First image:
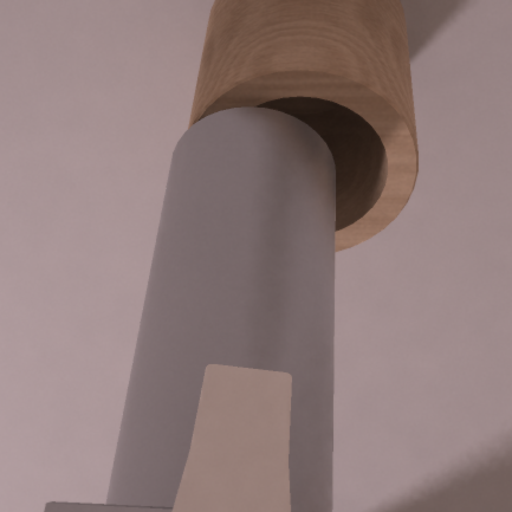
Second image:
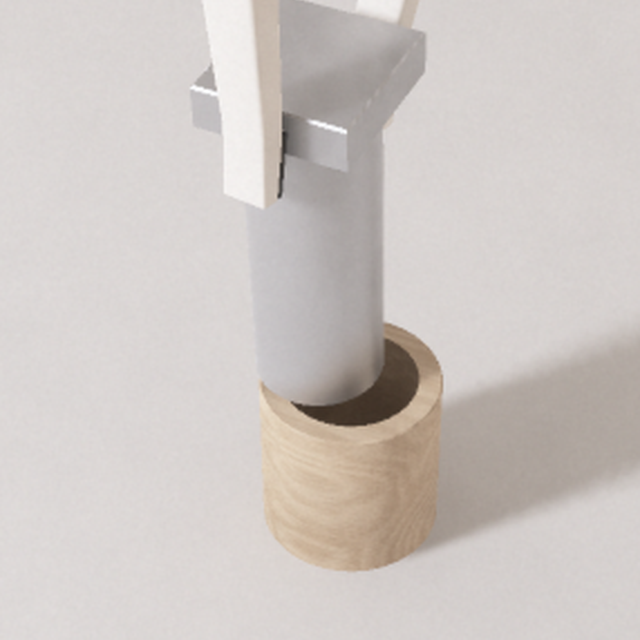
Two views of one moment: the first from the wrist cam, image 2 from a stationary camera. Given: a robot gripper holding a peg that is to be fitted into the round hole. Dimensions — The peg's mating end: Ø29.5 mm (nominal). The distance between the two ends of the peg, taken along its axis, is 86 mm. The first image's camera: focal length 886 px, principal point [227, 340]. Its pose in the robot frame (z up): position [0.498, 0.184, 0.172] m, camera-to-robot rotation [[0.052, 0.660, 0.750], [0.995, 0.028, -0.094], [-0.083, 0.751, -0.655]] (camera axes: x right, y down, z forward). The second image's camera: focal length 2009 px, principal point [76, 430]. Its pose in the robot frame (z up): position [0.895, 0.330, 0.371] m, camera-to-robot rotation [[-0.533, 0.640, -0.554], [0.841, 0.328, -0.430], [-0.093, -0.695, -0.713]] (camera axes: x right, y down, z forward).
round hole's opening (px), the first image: [299, 172]
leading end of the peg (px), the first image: [252, 175]
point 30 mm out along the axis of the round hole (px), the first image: [293, 291]
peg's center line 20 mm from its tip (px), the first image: [244, 256]
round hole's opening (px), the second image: [350, 377]
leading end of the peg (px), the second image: [319, 359]
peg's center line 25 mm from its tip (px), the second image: [316, 280]
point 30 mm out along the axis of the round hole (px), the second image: [350, 280]
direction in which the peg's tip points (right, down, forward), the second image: [0.11, 0.67, 0.73]
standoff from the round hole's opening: 1.9 mm
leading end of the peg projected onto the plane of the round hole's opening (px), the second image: [319, 365]
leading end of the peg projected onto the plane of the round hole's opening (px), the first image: [253, 169]
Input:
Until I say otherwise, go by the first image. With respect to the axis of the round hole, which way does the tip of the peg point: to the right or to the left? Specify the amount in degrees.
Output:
0°
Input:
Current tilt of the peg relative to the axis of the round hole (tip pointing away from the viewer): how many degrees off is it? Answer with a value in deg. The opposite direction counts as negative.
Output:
-2
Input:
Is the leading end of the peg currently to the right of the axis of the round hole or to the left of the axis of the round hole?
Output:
left
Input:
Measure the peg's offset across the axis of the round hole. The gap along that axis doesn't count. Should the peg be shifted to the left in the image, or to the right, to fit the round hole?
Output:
It should be shifted to the right.
